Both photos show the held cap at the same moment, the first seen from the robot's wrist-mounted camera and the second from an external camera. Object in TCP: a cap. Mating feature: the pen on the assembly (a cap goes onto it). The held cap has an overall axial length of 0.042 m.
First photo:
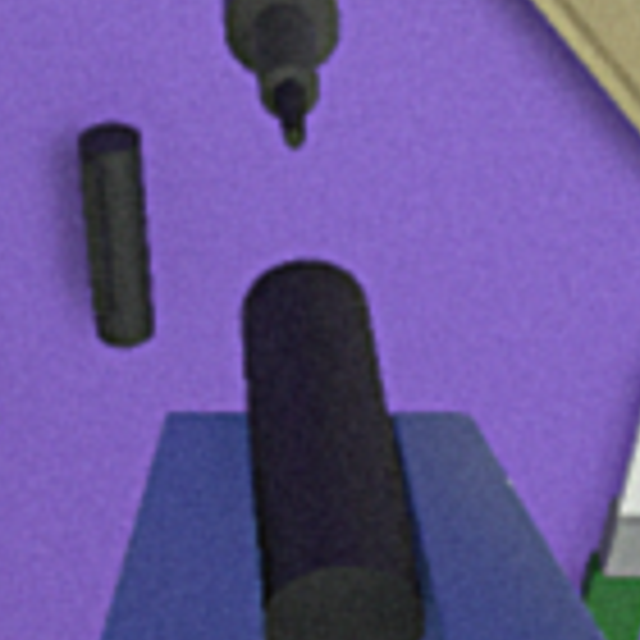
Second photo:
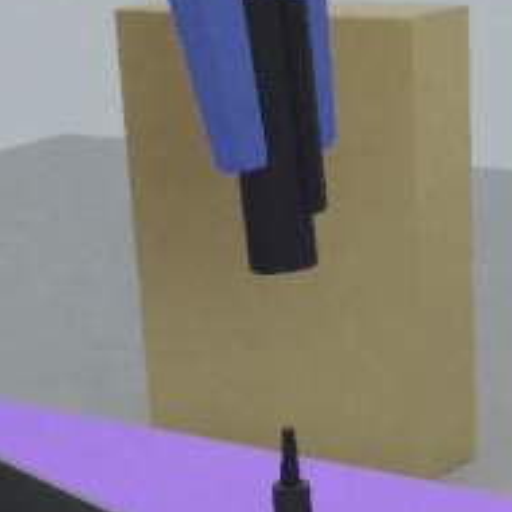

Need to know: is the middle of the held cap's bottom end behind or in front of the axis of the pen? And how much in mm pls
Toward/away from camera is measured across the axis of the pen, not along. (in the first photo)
1.5 mm behind

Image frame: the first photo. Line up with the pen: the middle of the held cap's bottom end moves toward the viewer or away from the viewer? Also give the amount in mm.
1.5 mm toward

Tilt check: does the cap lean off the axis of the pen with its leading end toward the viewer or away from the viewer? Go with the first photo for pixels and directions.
Away

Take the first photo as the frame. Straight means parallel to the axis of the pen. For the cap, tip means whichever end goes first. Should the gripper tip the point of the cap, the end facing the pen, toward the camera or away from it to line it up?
Toward the camera
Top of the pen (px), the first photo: (294, 140)
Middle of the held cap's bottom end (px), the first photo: (304, 311)
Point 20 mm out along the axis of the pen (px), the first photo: (306, 250)
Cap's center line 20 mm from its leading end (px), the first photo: (320, 444)
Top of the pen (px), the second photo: (287, 428)
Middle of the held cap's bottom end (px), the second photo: (284, 267)
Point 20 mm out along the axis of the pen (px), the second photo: (280, 310)
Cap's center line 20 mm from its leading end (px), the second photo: (269, 140)
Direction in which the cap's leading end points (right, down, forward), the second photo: [0.11, 0.91, 0.39]
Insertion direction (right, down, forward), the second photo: [0.05, 0.90, 0.43]
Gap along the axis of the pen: 27.4 mm
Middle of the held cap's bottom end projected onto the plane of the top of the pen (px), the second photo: (293, 430)
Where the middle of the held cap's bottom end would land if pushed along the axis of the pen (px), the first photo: (288, 154)
